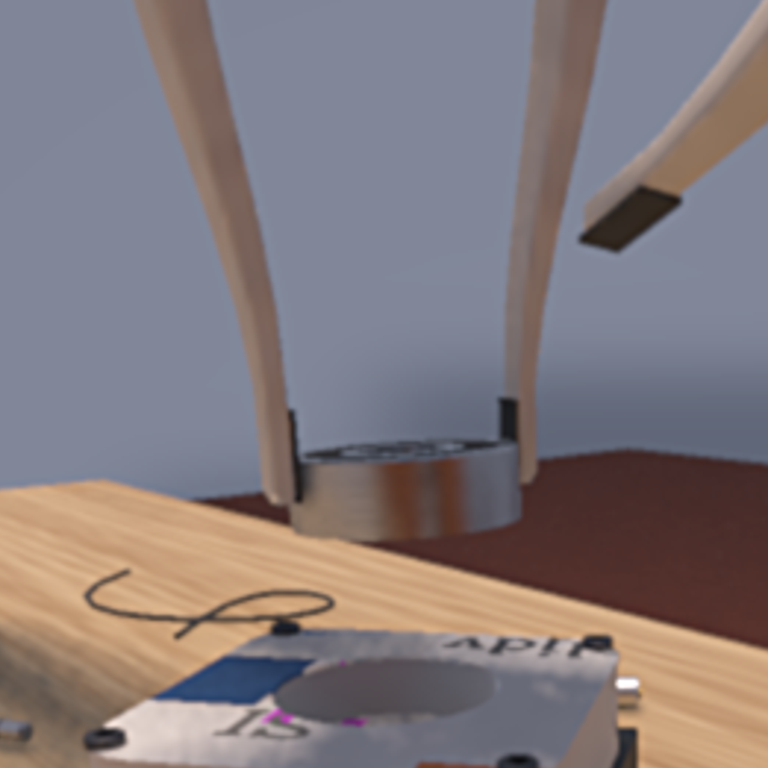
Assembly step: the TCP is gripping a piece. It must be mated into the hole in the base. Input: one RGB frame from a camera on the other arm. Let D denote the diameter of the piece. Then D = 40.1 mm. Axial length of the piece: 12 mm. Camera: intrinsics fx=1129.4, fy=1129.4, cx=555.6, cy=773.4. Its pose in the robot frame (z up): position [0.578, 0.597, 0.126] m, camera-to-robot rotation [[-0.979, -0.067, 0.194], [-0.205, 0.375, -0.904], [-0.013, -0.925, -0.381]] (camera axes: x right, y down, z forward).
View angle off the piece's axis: 82°
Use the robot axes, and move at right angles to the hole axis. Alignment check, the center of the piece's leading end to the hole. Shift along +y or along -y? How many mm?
2 mm +y
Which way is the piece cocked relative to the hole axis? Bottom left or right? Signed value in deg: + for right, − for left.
2
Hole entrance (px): x=386, y=687
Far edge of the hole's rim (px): x=385, y=656
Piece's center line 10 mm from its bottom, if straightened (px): x=404, y=463
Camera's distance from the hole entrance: 21.3 cm
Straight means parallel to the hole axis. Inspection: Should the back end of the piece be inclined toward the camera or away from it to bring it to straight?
The back end should be inclined 2° toward the camera.
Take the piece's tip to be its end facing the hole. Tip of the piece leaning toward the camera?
Yes
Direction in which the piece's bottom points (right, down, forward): [0.05, 0.93, 0.36]
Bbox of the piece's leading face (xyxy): [293, 505, 520, 540]
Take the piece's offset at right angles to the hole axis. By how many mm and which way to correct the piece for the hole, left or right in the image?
6 mm left
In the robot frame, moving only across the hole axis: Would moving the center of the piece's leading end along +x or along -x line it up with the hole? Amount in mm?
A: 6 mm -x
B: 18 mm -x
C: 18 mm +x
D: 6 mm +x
D
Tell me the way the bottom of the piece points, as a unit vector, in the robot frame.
[-0.04, 0.02, -1.00]
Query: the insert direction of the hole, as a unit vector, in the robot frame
[0.00, 0.00, -1.00]
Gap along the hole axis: 30 mm
